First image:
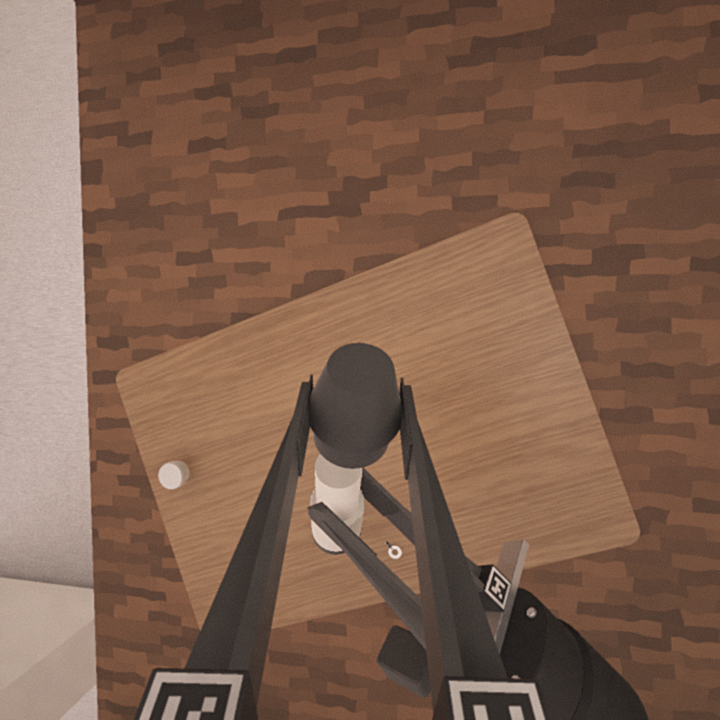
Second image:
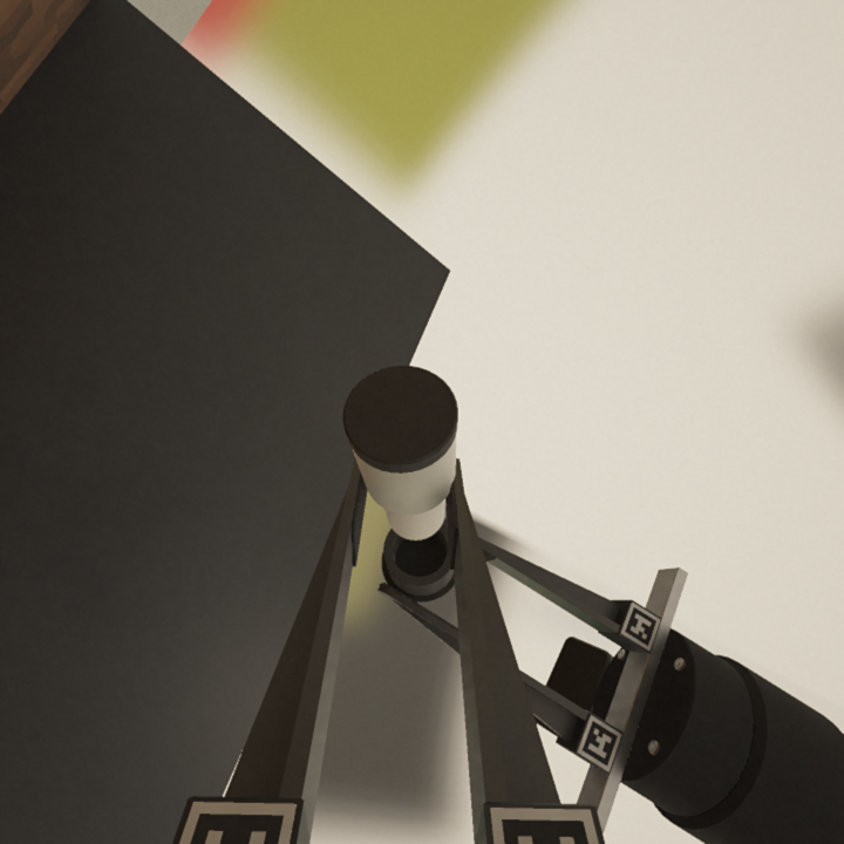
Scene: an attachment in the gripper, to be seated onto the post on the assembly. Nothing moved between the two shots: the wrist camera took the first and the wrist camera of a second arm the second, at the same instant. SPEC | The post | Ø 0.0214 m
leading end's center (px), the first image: [351, 434]
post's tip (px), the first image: [338, 466]
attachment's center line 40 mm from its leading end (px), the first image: [360, 369]
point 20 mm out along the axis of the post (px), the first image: [339, 442]
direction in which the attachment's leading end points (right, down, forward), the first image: [-0.09, 0.66, 0.75]
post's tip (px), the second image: [416, 511]
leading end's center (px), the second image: [419, 548]
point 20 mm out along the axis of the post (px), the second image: [418, 528]
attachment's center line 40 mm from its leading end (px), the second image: [423, 574]
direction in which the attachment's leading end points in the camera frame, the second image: [-0.04, -0.52, -0.85]
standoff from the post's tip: 30.6 mm
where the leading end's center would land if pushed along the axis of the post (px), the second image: [415, 525]
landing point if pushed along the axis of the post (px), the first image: [348, 472]
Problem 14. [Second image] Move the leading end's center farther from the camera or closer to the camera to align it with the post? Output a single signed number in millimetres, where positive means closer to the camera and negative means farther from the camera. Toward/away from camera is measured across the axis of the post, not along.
-5.3
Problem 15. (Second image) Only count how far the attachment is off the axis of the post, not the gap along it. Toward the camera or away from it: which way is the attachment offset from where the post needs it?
Toward
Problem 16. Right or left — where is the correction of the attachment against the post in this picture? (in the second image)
Right
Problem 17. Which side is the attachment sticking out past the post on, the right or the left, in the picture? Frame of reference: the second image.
left
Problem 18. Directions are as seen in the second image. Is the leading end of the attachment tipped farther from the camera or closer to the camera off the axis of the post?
farther
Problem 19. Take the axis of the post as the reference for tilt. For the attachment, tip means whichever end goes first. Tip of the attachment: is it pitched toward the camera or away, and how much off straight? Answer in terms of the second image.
Away, 2°
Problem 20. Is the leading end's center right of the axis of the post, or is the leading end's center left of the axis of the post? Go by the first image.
right
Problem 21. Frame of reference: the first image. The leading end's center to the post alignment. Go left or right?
left
